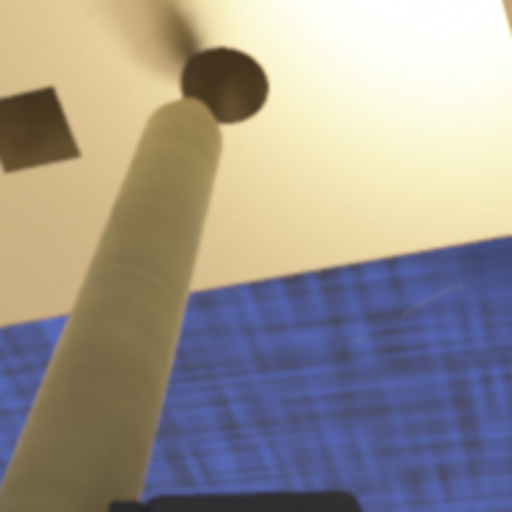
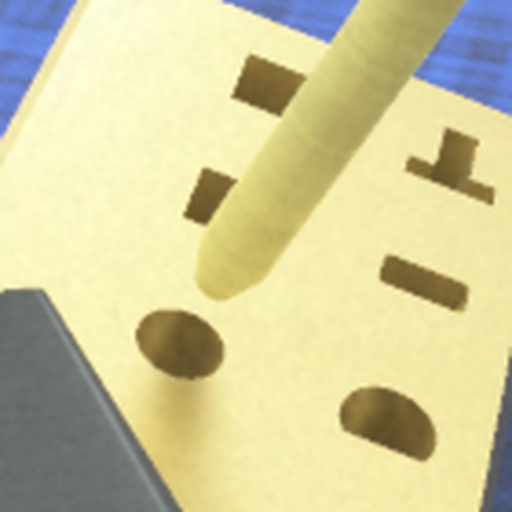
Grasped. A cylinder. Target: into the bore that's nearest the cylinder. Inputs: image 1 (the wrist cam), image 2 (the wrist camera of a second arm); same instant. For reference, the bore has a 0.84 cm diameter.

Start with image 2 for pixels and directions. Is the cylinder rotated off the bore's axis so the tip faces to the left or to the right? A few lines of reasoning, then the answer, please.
Tip at (213, 284)
30 mm back along its center line: (380, 46)
If it were straight, that would be at (320, 29)
The difference has a component of 62.8 px to the right
At about 12.6 px/mm, that's 62.8 / 12.6 = 5.0 mm
Its tail end leans asin(5.0 / 30) = 10° that way, so its tip points to the left
Final answer: left

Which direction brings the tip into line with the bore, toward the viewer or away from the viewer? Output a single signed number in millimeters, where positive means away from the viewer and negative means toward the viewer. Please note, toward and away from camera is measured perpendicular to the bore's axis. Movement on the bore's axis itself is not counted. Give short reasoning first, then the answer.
Image 2: tip at (213, 284), bore at (180, 343)
Image 1: tip at (189, 118), bore at (224, 86)
Let g be the gap along the axis, d the offset away from image 2's camera, and s the offset to the right in image 2
s ≈ 0.7 mm
In image 2 it looks 6.0 mm out along the axis: 0.71 g + 0.71 d = 6.0
In image 1 it looks -3.0 mm across the axis (right is positive): -0.96 d - 0.29 s = -3.0
Solving: g = 5.5 mm, d = 2.9 mm
Final answer: -2.9

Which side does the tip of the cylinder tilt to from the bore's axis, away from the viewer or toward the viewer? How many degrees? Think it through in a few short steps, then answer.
If it were straight, the cylinder would be seen about 47° from end-on
It's seen about 51° from end-on
Its tail end leans 51 - 47 = 4° away from the viewer, so its tip points toward the viewer
Final answer: 4° toward
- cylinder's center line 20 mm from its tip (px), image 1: (152, 235)
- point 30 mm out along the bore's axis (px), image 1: (221, 321)
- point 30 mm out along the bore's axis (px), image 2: (281, 97)
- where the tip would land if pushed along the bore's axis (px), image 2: (196, 325)
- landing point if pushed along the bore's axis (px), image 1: (191, 85)
